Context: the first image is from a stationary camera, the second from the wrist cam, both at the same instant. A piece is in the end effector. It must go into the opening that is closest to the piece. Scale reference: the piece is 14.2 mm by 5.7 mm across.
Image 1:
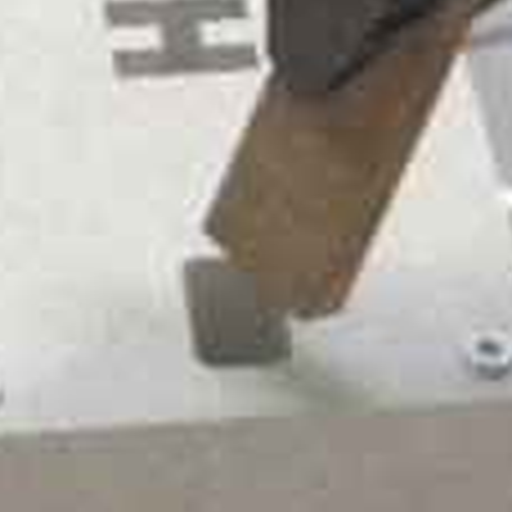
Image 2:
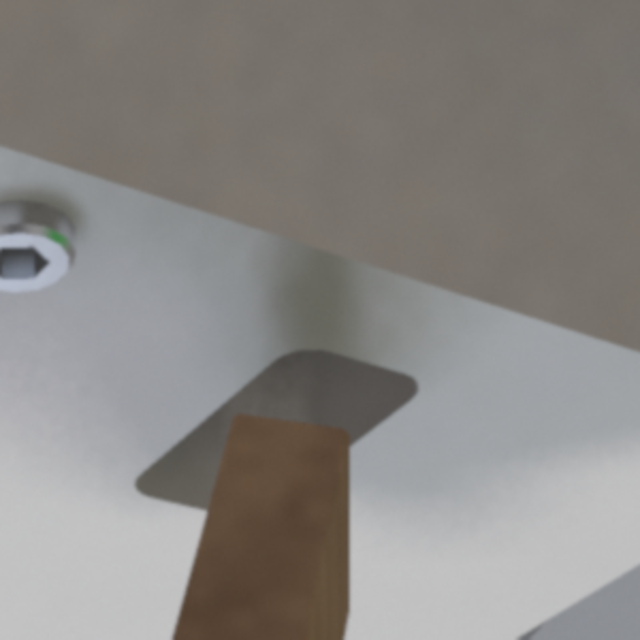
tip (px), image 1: [270, 271]
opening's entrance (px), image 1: [236, 310]
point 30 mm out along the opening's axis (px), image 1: [236, 32]
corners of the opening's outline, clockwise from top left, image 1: [176, 258], [273, 251], [297, 363], [198, 370]
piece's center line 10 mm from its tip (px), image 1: [309, 183]
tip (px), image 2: [294, 514]
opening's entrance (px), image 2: [272, 438]
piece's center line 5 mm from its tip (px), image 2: [275, 597]
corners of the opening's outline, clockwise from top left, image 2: [120, 490], [296, 341], [434, 382], [252, 521]
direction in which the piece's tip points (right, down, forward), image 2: [0.23, -0.57, 0.79]
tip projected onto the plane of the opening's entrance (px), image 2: [280, 390]
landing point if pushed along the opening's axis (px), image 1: [269, 336]
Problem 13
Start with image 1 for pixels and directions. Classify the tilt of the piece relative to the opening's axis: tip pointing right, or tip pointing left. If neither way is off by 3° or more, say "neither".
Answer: left
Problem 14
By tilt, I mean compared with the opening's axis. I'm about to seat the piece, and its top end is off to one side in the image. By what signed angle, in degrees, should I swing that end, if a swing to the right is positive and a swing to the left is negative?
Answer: -20°
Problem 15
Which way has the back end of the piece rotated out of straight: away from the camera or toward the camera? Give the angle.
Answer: Away from the camera, 2°
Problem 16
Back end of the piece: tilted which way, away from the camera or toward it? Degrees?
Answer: Away from the camera, 2°
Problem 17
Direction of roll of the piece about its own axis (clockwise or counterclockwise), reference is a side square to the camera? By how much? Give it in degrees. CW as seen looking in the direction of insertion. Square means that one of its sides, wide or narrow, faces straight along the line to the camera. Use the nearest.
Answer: 33° clockwise
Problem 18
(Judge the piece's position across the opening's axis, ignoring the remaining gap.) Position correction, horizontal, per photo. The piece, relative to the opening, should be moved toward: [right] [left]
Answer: Left
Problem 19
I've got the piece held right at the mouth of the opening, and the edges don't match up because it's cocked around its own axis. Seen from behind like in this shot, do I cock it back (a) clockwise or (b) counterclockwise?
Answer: a
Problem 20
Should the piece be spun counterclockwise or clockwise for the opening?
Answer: Clockwise
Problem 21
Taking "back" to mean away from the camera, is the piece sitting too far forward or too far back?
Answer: too far forward
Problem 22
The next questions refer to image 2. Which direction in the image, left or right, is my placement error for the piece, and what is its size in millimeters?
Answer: Right, 0.7 mm
